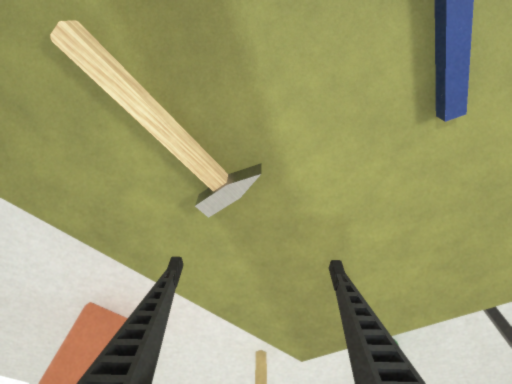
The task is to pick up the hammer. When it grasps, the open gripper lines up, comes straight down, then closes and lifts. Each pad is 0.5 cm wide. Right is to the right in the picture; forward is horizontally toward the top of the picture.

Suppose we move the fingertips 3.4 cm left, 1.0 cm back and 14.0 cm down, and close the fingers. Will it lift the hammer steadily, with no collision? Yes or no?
No

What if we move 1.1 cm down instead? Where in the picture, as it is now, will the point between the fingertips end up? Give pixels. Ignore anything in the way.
(256, 247)

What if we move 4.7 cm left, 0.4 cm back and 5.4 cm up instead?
(138, 374)
